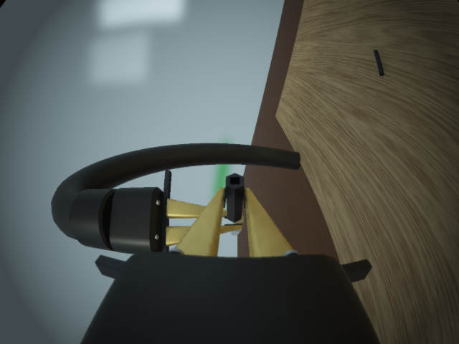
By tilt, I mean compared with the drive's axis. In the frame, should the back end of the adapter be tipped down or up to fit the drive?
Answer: down
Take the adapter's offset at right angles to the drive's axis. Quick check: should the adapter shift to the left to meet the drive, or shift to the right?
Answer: It should shift to the right.
